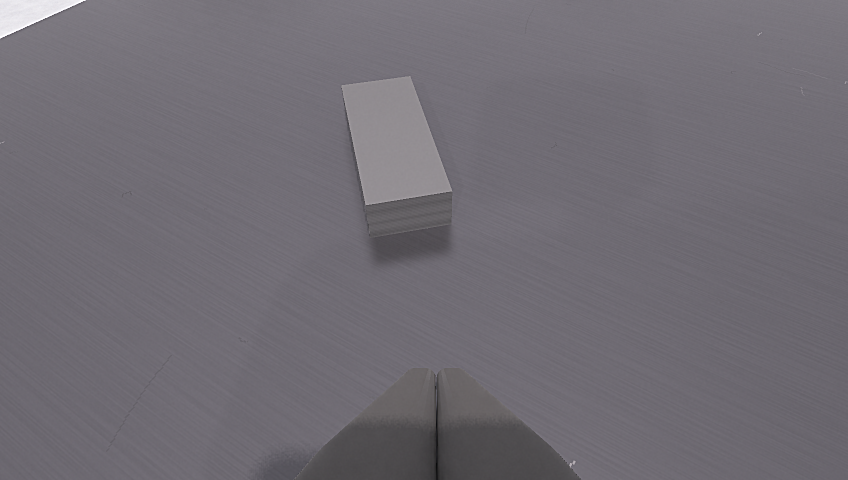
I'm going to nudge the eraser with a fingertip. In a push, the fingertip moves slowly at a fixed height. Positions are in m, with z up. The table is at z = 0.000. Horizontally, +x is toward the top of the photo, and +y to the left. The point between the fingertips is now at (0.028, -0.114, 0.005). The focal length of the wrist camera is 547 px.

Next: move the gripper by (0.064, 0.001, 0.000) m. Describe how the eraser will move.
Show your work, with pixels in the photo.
The push goes from (436, 389) to (428, 180).
In the photo, it goes mostly up.
The center of mass is at (392, 149).
The push's line passes right of the center of mass.
Pushing up, right of the center of mass, turns it counterclockwise.
Answer: It slides, and turns counterclockwise by about 5° (seen from above).
